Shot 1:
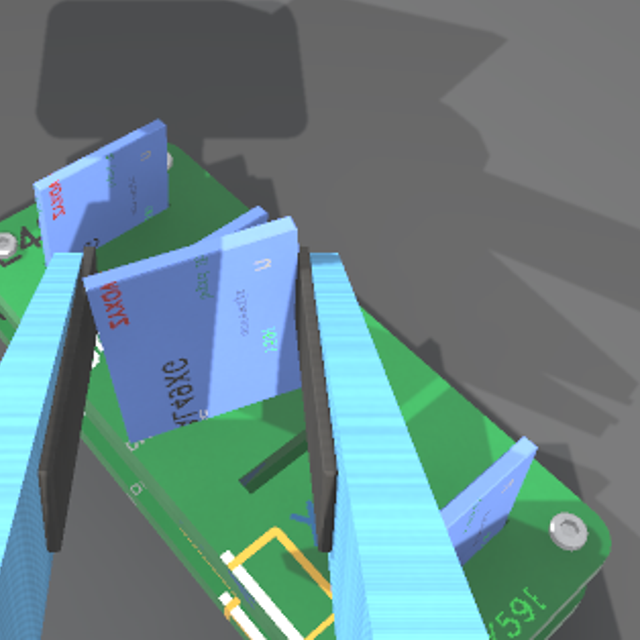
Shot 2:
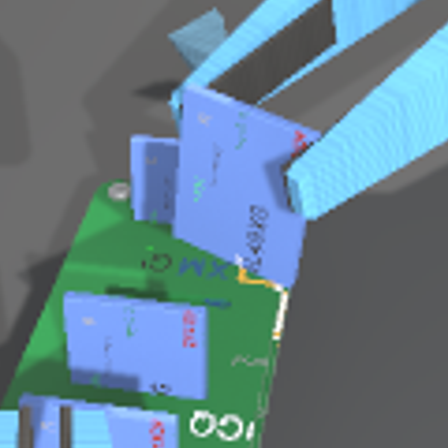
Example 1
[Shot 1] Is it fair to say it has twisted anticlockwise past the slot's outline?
No
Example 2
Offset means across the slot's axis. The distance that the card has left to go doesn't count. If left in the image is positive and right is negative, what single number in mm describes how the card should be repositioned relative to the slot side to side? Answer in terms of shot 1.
-13.0 mm
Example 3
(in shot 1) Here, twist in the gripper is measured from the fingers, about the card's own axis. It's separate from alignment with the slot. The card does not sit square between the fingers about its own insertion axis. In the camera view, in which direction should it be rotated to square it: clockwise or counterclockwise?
Clockwise
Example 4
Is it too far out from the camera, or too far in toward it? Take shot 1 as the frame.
Too far in toward the camera, 6.0 mm.
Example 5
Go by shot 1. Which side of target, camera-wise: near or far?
Near.
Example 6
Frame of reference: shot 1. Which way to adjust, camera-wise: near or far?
Far.
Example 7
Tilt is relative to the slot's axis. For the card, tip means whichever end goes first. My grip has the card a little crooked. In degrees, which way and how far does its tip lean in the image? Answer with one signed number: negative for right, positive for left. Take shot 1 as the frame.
-6°
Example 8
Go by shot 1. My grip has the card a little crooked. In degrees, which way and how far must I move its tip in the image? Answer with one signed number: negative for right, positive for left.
6°
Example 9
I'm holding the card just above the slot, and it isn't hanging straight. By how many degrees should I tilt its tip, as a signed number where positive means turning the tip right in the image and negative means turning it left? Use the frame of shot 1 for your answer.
-6°
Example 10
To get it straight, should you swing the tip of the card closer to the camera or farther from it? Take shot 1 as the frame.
closer
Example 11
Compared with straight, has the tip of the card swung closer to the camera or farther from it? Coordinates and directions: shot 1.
farther
